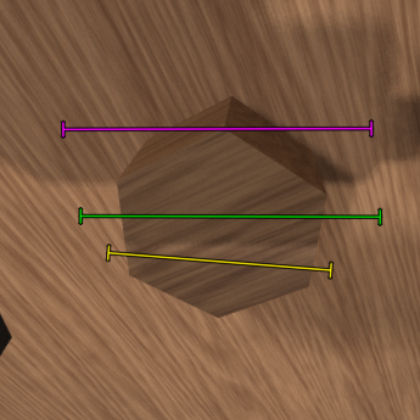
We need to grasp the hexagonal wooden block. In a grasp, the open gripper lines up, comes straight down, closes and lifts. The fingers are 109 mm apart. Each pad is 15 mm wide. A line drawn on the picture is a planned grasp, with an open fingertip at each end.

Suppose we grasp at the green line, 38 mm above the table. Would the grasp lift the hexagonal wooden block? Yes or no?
Yes
